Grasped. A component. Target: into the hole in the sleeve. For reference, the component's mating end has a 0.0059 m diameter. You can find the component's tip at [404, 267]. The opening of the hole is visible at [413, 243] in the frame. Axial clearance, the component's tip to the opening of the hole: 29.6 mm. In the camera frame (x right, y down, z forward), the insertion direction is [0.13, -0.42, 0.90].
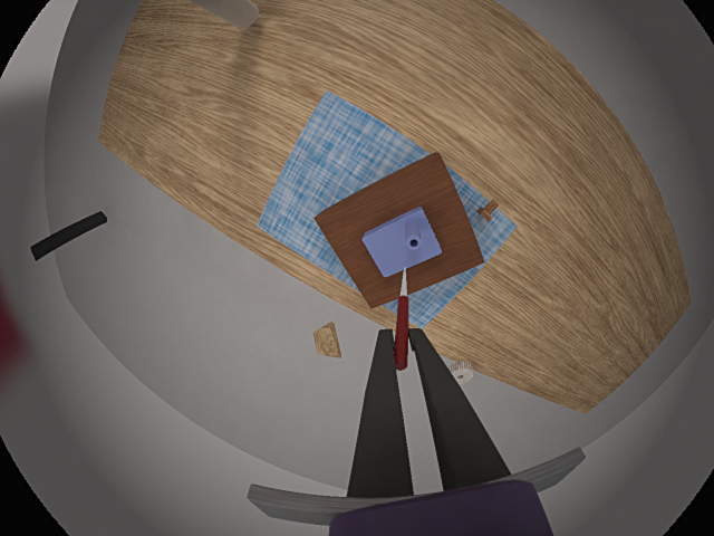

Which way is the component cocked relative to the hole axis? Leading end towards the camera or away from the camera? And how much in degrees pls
away, 0.7°
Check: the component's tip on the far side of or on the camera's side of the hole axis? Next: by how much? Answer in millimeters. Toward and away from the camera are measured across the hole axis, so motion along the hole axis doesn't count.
far side, 11.5 mm
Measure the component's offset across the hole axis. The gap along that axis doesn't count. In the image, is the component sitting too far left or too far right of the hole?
Left
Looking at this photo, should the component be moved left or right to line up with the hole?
It should be moved right.
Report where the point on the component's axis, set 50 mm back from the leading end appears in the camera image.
[403, 297]
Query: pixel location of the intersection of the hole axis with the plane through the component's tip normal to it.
[415, 255]
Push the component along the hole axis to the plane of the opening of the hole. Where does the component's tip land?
[404, 254]
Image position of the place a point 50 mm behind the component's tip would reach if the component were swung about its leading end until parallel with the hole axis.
[404, 298]
